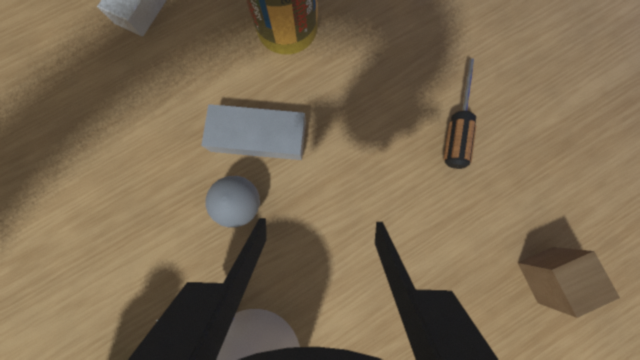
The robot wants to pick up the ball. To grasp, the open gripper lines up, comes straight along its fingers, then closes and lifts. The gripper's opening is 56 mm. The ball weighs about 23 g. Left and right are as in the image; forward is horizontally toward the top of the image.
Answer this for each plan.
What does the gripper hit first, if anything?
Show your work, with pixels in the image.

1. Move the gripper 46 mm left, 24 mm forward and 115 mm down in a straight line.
Path of the gripper's tip: (320, 230) to (272, 201)
Height above the table: 98 mm to -18 mm
After 70 mm, a finger hits the ball at (246, 208).
Answer: The ball
